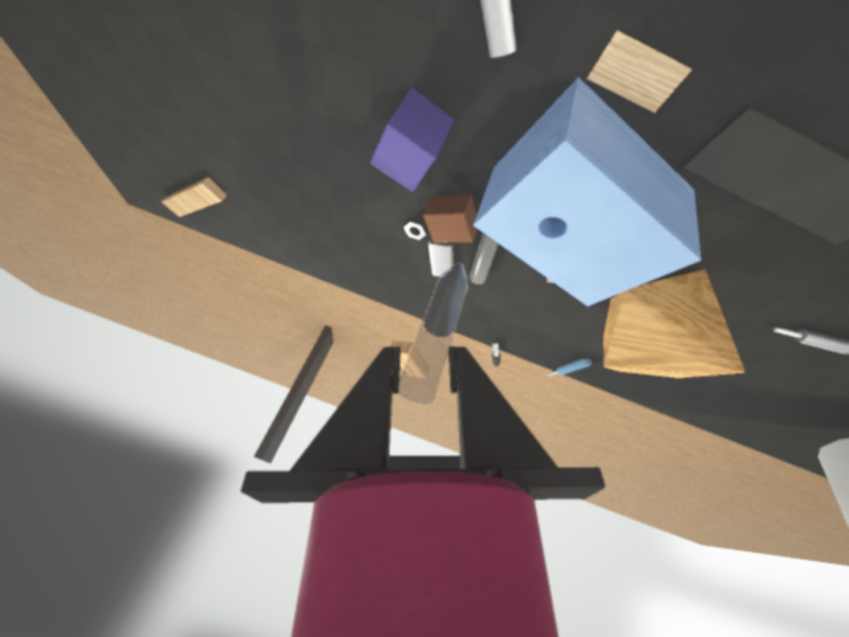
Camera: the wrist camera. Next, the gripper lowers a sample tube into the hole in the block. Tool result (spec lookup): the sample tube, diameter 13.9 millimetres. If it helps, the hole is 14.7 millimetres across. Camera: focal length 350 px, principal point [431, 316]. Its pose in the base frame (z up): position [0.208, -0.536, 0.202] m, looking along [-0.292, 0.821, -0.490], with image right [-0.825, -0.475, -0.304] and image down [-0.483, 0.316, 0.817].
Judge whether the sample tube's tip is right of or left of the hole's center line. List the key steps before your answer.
Tip at [459, 264], hole at [552, 228]
Gap along the axis ≈ 42.2 mm
Pushed straight in, it lands at [480, 206]
Its miss has a component of 75.4 px left
Scale that way ≈ 1.91 px/mm
Offset = 75.4 / 1.91 = 39.5 mm
=> left
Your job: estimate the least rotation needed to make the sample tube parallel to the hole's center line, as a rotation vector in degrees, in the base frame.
[-7, -2, 0]
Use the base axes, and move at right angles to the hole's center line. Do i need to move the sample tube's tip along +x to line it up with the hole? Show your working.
Move right ≈ 39.4 mm, along [-0.87, -0.50, 0.00]
Move farther from the camera ≈ 4.3 mm, along [-0.50, 0.87, 0.00]
x: 39.4 × -0.87 + 4.3 × -0.5 = -36.4 mm
=> no
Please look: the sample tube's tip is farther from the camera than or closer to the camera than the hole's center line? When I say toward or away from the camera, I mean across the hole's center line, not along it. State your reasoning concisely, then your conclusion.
Tip at [459, 264], hole at [552, 228]
Gap along the axis ≈ 42.2 mm
Pushed straight in, it lands at [480, 206]
Its miss has a component of 6.4 px closer to the camera
Scale that way ≈ 1.48 px/mm
Offset = 6.4 / 1.48 = 4.3 mm
=> closer
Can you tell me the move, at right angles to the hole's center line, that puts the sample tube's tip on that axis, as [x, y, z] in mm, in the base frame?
[-36.3, -15.9, 0.0]
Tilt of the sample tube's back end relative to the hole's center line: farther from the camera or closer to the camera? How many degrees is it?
7° closer
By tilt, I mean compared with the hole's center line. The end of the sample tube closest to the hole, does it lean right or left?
It leans left.
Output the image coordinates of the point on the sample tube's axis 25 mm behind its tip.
[446, 303]
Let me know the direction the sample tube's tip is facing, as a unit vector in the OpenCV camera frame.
[0.27, -0.75, 0.60]
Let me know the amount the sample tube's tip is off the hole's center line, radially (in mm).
39.6
